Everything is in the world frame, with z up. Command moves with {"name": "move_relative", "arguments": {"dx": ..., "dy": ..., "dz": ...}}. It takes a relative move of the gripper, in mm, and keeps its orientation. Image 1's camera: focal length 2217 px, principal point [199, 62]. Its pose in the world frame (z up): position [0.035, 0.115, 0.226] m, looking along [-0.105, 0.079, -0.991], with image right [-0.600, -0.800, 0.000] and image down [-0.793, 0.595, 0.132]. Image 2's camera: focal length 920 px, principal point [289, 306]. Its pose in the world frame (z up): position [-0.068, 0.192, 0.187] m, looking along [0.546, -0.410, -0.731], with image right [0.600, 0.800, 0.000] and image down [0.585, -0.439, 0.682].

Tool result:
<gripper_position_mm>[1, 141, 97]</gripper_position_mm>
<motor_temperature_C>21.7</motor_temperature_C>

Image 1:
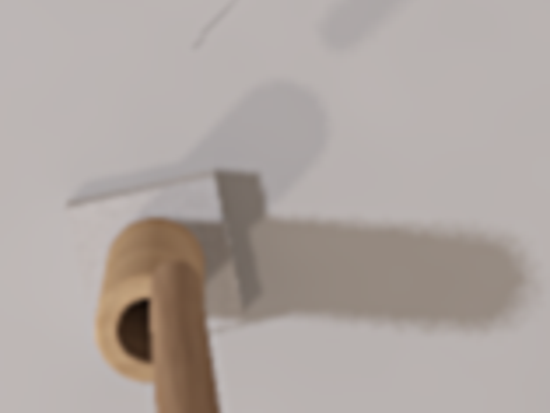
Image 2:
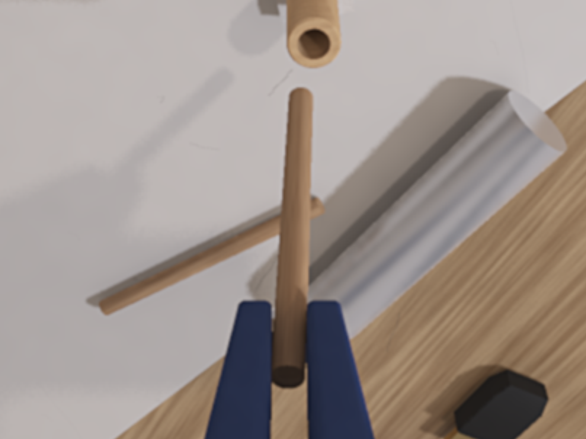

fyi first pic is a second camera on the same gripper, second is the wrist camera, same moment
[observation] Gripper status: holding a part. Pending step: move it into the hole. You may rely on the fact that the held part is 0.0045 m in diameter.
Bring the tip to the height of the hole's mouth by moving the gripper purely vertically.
{"name": "move_relative", "arguments": {"dx": 0, "dy": 0, "dz": -8}}
